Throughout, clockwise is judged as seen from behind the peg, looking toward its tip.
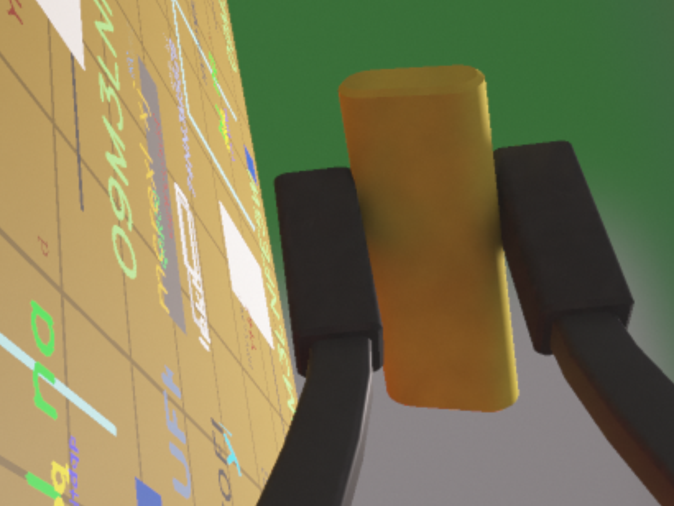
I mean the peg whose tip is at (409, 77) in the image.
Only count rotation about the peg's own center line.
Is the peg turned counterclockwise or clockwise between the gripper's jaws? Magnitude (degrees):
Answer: 19° counterclockwise
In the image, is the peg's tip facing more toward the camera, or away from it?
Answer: Toward
